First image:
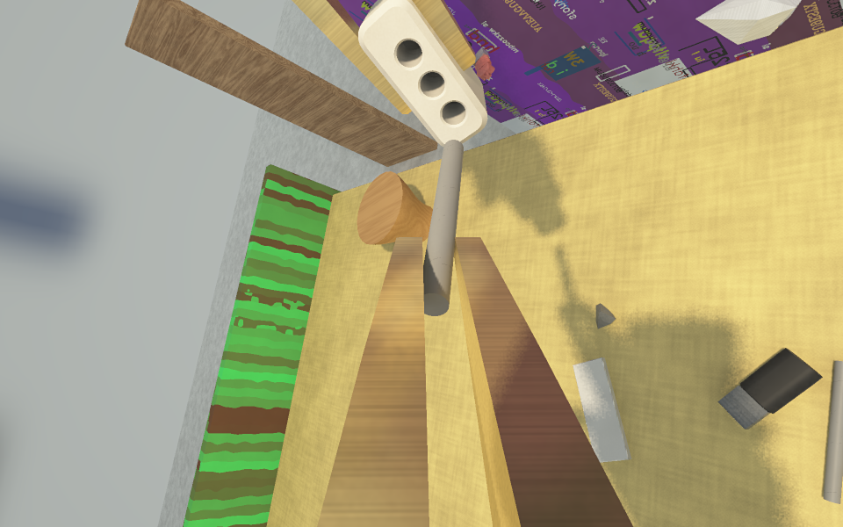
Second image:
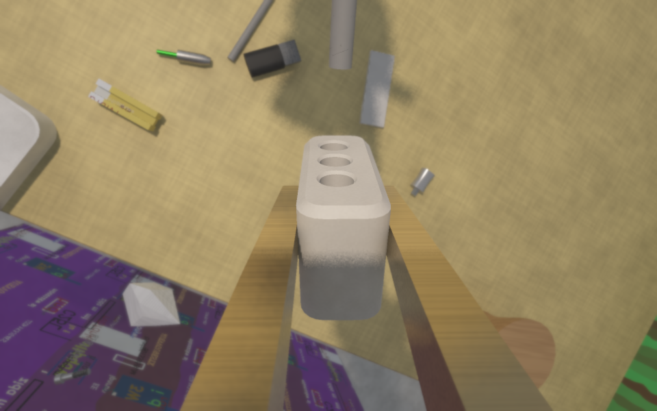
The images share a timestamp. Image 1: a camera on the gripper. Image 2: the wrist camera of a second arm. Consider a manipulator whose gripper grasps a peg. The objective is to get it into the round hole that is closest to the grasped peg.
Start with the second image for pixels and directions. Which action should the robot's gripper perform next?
Tilt the peg's back end 3° to the left and 3° further from the camera, pivoting on its tip. Move the peg 1.6 mm to the left and 1.9 mm nearer to the camera. Then push it straight in.
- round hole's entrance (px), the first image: [453, 114]
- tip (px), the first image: [453, 149]
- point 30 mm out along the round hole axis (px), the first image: [454, 150]
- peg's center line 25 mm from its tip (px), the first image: [448, 186]
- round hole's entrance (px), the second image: [333, 145]
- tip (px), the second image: [340, 67]
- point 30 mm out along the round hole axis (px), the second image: [335, 46]
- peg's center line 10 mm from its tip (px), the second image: [342, 30]
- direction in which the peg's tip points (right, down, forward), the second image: [-0.05, 0.85, 0.52]
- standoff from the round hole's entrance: 24.2 mm
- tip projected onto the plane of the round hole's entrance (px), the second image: [338, 143]
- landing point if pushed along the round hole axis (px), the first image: [453, 120]
